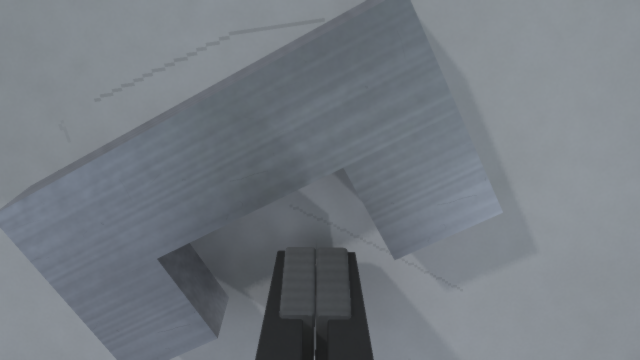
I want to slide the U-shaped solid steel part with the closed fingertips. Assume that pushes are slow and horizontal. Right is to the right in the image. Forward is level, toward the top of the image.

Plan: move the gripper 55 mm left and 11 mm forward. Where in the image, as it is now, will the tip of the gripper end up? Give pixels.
(59, 245)

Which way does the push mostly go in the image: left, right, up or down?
left

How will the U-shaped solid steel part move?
It slides, and turns clockwise by about 35° (seen from above).

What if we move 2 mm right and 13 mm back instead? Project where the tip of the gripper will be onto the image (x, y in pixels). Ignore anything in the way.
(324, 338)

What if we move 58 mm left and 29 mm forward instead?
(25, 166)

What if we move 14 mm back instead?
(315, 340)
